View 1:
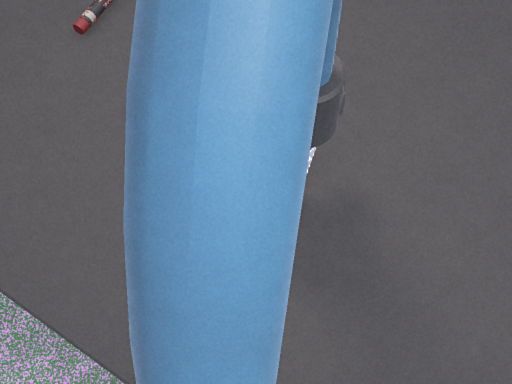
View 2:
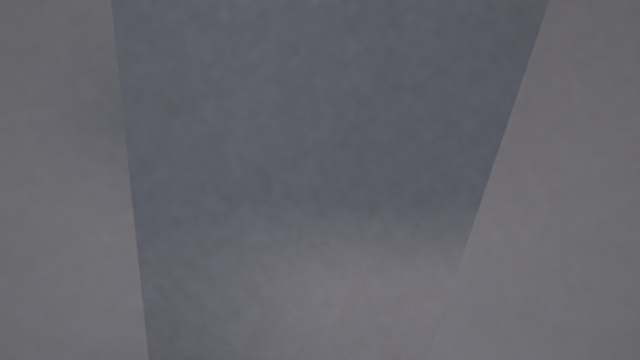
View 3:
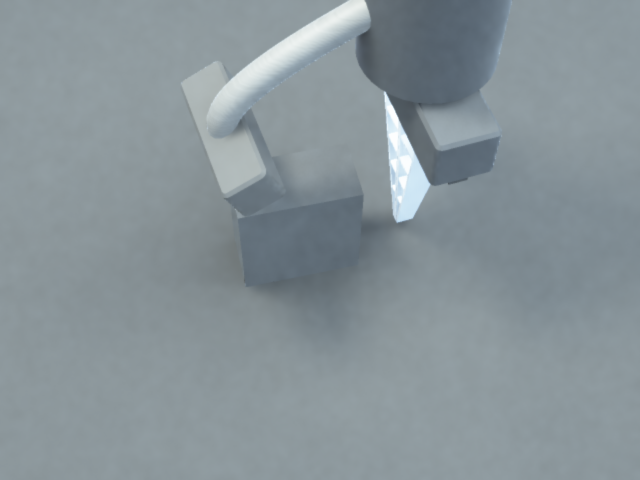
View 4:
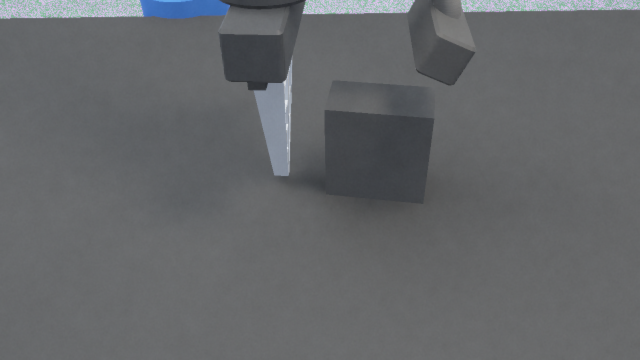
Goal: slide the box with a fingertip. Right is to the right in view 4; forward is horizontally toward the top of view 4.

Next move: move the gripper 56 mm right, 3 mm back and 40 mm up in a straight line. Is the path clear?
No.
